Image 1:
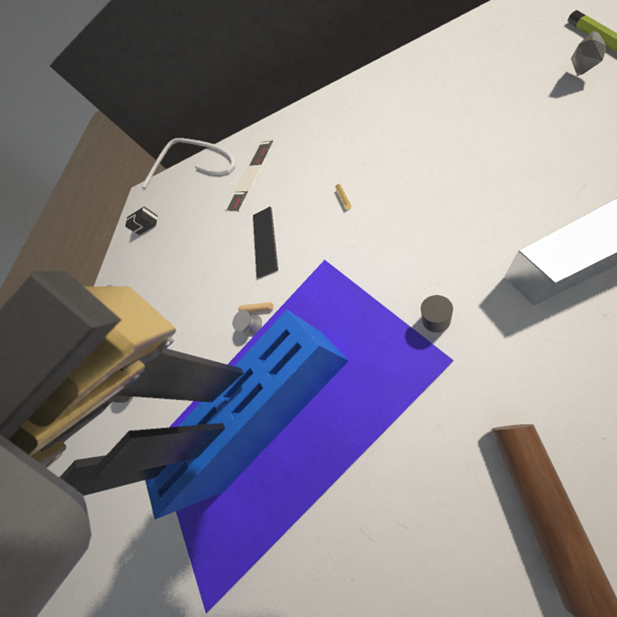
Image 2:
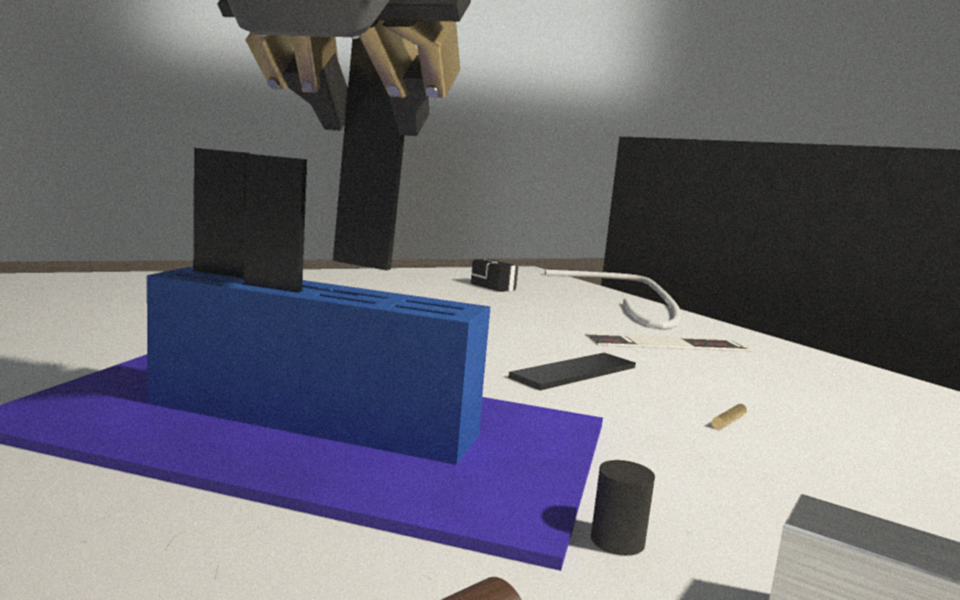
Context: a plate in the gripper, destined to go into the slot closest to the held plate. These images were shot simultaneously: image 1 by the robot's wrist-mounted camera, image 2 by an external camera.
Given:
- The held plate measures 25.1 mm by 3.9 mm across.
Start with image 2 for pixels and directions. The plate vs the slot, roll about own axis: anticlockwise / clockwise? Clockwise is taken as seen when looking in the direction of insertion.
clockwise
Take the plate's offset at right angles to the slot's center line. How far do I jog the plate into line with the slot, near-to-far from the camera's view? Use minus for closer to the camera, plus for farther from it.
+3.4 mm
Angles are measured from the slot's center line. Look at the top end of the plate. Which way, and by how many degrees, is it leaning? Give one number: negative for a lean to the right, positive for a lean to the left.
-2°
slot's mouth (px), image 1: (237, 385)
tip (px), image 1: (226, 385)
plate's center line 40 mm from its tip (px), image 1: (163, 375)
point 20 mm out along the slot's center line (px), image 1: (213, 382)
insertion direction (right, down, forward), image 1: [0.42, 0.34, 0.84]
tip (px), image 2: (361, 265)
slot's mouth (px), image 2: (358, 293)
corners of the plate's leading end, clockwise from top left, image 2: (332, 261), (337, 260), (390, 270), (386, 270)
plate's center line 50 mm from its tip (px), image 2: (373, 142)
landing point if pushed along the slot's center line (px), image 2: (359, 295)
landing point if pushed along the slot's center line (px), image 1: (241, 386)
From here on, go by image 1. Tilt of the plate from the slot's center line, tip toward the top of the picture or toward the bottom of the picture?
down
